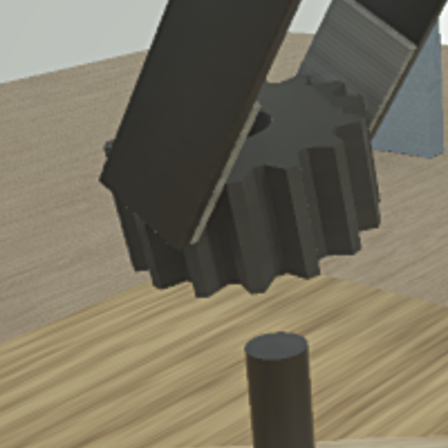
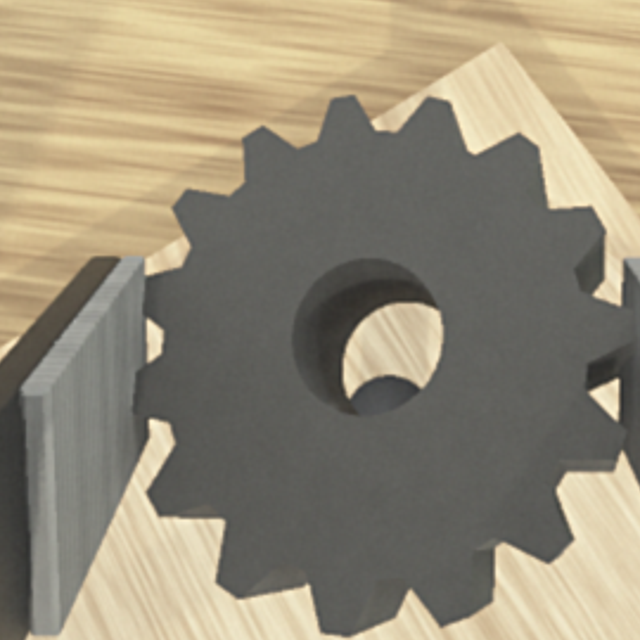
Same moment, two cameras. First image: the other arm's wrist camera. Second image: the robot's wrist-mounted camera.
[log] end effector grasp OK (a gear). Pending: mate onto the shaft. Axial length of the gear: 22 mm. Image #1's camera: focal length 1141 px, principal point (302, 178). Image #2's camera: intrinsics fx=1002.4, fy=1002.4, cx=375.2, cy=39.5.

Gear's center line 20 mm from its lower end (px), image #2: (370, 338)
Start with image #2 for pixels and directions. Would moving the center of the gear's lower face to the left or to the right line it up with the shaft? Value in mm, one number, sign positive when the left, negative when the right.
1.7
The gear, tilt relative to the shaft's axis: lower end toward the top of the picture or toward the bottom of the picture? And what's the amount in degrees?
0°
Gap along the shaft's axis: 23.6 mm
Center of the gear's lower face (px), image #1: (255, 228)
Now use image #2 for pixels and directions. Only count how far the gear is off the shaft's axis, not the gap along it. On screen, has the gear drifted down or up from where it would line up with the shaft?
Up
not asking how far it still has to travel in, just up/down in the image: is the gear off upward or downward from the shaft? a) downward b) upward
b
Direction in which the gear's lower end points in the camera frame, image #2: [0.20, 0.43, 0.88]
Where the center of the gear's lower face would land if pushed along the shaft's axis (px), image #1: (264, 338)
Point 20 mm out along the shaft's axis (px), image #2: (390, 409)
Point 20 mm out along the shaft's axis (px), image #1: (269, 250)
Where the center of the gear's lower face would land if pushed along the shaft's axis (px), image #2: (401, 391)
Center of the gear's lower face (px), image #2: (405, 367)
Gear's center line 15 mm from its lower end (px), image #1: (240, 159)
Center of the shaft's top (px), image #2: (389, 424)
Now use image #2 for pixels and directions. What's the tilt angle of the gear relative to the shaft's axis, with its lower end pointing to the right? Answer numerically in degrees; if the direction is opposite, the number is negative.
11
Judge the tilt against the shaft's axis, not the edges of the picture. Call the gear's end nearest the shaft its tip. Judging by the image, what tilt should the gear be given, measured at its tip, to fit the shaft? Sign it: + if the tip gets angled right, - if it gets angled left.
-11°
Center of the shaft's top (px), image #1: (276, 345)
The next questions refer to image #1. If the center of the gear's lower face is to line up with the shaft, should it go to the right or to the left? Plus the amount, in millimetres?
Right, 2.3 mm
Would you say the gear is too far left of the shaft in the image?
Yes
